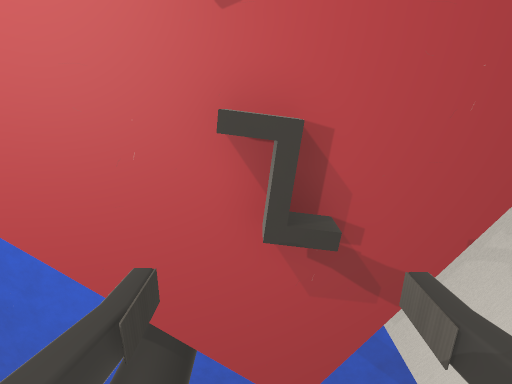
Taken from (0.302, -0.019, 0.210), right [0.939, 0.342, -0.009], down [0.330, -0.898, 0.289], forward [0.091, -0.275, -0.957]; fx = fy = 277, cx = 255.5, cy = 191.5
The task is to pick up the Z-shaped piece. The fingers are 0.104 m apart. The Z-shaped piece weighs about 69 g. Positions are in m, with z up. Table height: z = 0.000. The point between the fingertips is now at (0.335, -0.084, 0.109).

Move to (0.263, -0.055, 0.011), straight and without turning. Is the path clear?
No.

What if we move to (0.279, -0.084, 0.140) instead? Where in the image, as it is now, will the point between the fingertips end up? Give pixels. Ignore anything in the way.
(110, 295)

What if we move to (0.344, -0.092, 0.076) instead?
(285, 265)
